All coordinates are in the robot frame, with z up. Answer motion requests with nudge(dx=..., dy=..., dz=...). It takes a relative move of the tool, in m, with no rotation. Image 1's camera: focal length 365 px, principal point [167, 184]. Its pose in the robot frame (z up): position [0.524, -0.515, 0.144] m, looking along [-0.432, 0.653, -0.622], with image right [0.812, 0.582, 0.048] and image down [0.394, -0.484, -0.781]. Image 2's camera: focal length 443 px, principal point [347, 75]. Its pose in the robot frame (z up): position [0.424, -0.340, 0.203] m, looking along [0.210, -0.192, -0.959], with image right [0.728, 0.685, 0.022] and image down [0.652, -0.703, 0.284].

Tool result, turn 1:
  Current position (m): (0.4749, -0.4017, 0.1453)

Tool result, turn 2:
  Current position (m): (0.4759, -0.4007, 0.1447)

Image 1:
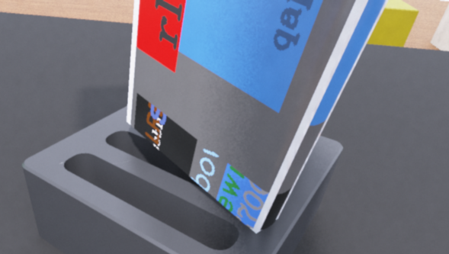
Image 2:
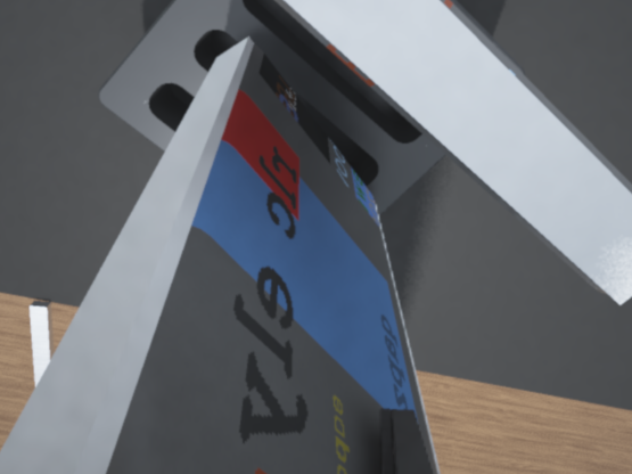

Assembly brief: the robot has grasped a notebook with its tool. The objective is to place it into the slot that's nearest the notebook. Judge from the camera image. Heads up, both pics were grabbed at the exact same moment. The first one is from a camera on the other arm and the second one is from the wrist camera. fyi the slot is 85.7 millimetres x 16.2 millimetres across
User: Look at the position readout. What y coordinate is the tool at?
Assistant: -0.4007 m
